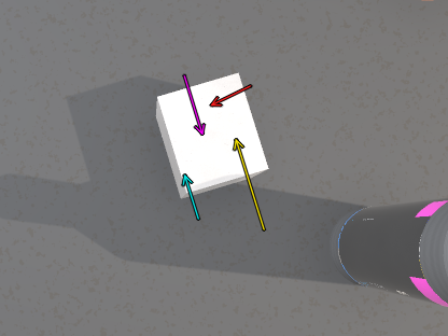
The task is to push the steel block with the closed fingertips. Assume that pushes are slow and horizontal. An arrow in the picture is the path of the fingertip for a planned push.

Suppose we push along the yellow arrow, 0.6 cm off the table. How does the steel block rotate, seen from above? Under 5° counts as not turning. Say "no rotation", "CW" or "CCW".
CCW
